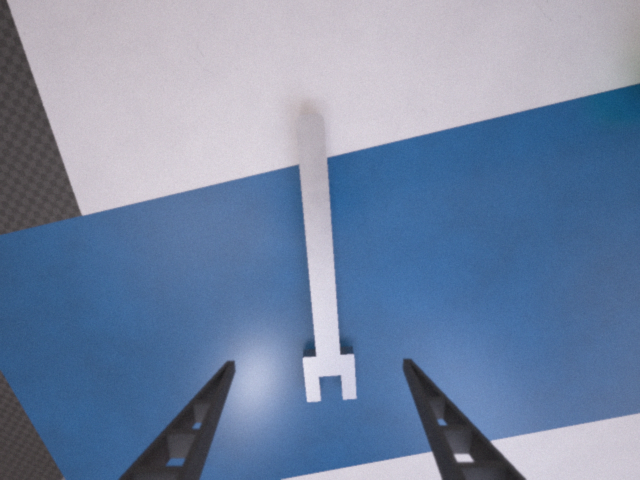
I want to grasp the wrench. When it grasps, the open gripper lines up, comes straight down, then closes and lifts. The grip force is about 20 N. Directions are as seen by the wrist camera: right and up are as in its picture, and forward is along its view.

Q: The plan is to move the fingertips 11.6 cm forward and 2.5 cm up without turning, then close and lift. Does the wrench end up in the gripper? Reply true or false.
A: true
